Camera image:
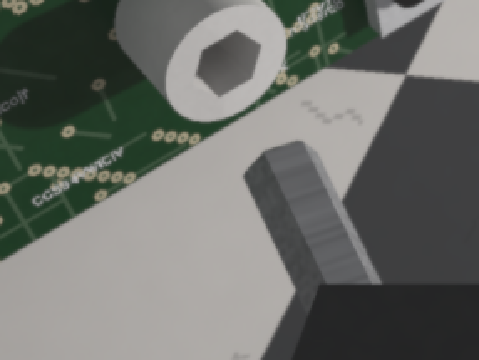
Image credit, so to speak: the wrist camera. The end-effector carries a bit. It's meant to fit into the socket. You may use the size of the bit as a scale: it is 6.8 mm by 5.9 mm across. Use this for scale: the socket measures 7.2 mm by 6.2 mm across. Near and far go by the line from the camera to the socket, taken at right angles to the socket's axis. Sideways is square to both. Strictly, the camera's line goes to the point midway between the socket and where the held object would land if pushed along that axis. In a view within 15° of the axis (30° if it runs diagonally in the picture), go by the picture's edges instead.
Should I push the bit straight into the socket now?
No. Swing the bit's tail end 15° right and 12° towards the camera, pivoting on its tip. Turn it 10° counterclockwise, as seen from its tail end. Move the bit 2.4 mm right. Then push it straight in.
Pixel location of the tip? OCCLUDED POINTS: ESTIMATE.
[278, 160]
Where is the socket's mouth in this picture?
[227, 64]
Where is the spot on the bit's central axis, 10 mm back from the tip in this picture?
[326, 260]
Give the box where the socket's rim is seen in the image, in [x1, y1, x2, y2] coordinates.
[194, 31, 260, 96]
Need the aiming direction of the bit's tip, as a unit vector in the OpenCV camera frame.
[-0.44, -0.85, 0.29]
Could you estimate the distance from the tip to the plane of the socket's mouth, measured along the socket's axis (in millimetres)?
11.3 mm
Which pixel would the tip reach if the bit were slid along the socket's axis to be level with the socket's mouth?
[209, 84]
